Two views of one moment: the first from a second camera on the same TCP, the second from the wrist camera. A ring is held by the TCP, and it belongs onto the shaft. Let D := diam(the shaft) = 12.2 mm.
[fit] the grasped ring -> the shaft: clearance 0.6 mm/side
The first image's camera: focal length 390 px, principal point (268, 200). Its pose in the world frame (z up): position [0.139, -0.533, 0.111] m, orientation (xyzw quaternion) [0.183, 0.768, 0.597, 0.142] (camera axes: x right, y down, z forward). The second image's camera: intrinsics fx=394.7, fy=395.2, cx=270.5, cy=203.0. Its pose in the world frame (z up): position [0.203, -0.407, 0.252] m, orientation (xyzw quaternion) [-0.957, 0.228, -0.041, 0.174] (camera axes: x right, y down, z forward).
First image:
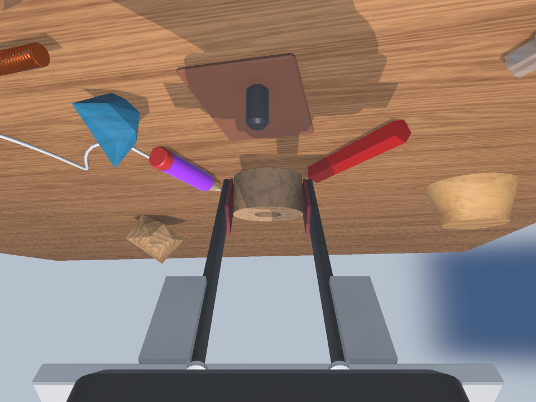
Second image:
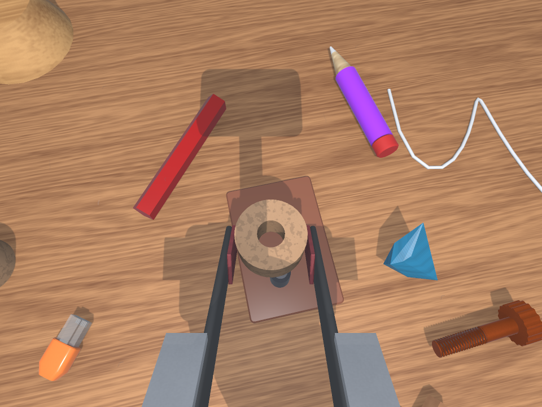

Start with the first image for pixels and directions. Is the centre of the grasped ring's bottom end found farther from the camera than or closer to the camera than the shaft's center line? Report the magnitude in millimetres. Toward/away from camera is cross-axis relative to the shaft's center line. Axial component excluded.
9.9 mm farther
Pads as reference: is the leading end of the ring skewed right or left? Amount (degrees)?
0°
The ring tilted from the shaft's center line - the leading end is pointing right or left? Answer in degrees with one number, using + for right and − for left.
0
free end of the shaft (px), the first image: (257, 126)
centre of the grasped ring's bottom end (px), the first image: (267, 178)
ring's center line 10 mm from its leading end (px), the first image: (267, 196)
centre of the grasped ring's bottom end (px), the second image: (271, 244)
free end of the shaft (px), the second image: (280, 271)
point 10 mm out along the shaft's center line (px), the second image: (280, 268)
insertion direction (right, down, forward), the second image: [0.00, 0.35, 0.94]
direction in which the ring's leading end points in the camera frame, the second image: [0.00, 0.35, 0.94]
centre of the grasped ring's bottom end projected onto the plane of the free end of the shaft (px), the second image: (271, 254)
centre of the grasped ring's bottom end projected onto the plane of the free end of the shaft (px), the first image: (267, 135)
